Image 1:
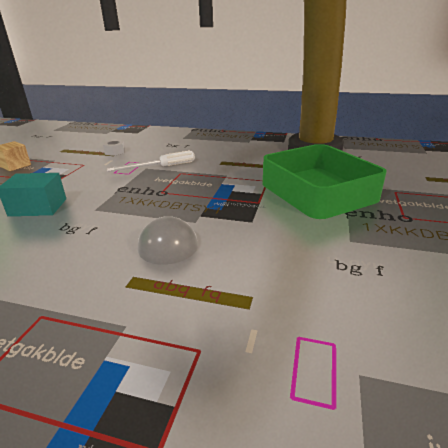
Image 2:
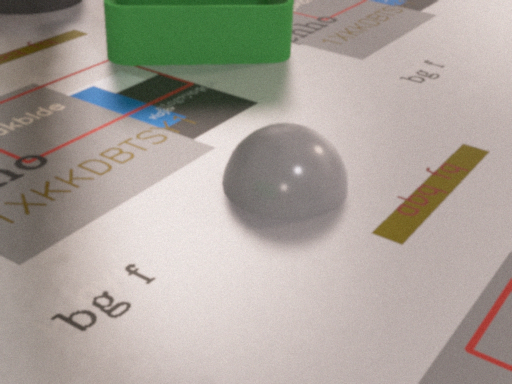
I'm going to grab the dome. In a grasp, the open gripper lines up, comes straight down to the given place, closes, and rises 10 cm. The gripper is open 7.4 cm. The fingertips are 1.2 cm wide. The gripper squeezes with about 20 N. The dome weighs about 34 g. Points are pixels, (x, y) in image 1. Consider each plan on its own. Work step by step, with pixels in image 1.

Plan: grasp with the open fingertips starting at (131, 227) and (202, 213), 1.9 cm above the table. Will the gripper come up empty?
Way in: clear.
The fingers overlap it by 0.8 cm from their tips.
They meet a corner or a slope.
That's too steep for friction to hold.
Answer: Yes.

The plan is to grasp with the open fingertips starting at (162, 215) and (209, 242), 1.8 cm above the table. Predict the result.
Way in: clear.
The fingers overlap it by 1.0 cm from their tips.
They meet a corner or a slope.
That's too steep for friction to hold.
Answer: It slips out of the fingers as they lift.
